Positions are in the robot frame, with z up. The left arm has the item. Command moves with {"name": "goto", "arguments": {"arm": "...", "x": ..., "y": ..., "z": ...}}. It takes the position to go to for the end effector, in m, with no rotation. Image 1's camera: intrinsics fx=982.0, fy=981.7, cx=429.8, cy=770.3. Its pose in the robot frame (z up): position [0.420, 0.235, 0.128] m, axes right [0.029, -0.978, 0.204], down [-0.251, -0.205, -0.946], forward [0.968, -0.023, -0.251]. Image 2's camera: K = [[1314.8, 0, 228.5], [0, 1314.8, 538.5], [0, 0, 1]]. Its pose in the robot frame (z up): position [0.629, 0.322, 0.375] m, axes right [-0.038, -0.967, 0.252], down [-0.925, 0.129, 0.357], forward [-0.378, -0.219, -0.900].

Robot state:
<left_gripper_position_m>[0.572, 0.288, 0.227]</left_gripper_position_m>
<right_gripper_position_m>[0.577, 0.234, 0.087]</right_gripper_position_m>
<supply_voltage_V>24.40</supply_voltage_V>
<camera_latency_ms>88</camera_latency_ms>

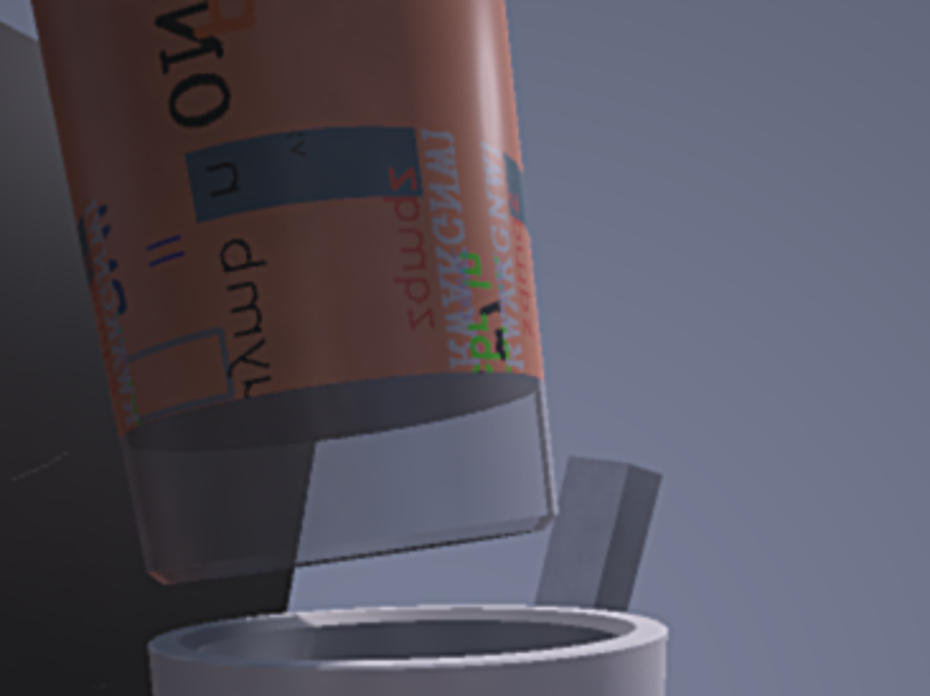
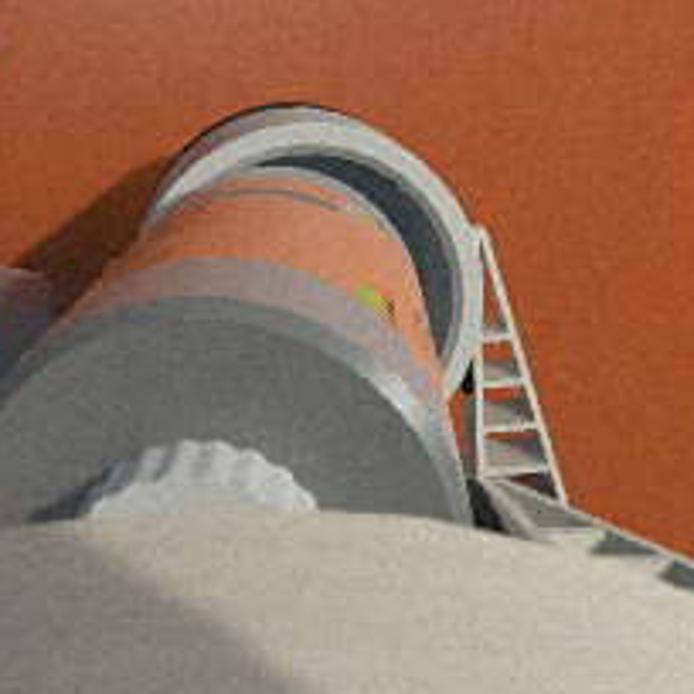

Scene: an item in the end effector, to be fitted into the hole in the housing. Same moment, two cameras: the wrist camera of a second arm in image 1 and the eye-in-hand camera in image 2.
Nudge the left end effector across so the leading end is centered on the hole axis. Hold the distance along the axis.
{"name": "goto", "arguments": {"arm": "left", "x": 0.571, "y": 0.281, "z": 0.229}}
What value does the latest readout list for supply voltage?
24.40 V
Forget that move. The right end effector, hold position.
{"name": "goto", "arguments": {"arm": "right", "x": 0.577, "y": 0.234, "z": 0.087}}
